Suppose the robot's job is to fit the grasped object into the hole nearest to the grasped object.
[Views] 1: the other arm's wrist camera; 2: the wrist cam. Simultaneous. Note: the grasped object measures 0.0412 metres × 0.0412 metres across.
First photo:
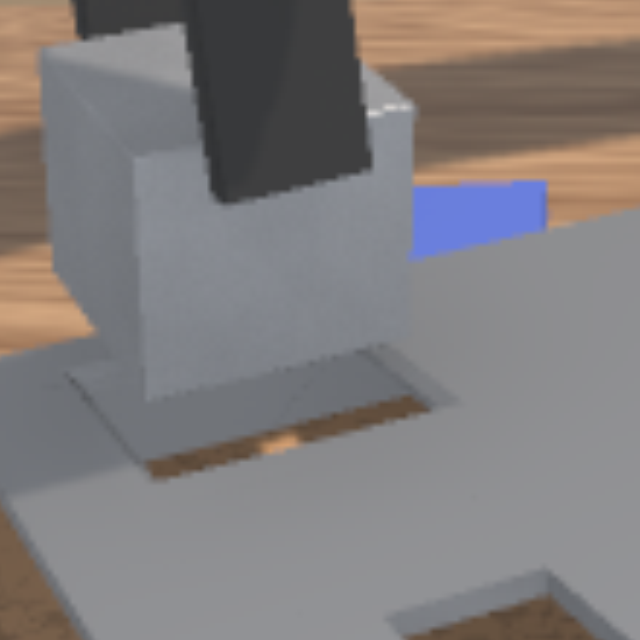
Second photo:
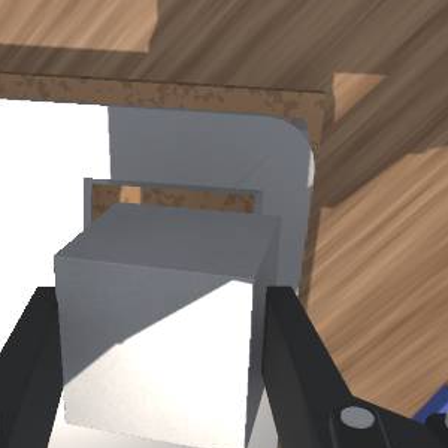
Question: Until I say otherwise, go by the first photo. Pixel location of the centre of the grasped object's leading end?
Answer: (225, 304)
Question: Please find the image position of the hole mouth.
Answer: (253, 386)
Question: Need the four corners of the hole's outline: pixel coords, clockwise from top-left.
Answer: (77, 371), (332, 311), (445, 401), (159, 474)
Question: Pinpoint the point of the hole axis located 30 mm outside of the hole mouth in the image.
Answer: (230, 195)
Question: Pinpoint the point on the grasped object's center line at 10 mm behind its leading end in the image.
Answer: (223, 246)
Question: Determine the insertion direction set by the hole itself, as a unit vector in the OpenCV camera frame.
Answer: [0.09, 0.94, 0.32]
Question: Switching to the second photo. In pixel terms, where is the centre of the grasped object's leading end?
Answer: (195, 285)
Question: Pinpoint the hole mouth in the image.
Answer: (167, 267)
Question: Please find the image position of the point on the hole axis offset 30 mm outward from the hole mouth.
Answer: (155, 316)
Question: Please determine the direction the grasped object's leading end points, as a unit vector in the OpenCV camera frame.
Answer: [0.29, -0.38, 0.88]
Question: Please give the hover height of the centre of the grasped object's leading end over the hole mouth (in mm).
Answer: 10.6 mm
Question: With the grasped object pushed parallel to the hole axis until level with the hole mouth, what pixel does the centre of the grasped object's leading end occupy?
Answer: (197, 269)
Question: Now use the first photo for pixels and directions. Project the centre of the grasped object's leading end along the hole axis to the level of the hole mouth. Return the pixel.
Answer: (233, 369)
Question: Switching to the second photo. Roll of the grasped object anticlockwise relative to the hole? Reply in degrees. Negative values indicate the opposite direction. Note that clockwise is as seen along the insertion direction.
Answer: 3
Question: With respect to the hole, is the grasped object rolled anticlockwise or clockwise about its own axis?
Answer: anticlockwise
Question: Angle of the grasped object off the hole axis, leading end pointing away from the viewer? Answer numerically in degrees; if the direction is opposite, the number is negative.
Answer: -3
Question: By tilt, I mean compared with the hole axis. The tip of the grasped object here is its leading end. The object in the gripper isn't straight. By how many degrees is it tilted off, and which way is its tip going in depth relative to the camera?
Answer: 3°, tip toward the camera
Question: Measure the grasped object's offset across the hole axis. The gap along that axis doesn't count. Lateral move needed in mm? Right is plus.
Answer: -8.0 mm
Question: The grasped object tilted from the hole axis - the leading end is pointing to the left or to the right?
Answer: right
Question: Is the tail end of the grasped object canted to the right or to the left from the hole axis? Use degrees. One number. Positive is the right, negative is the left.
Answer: -11
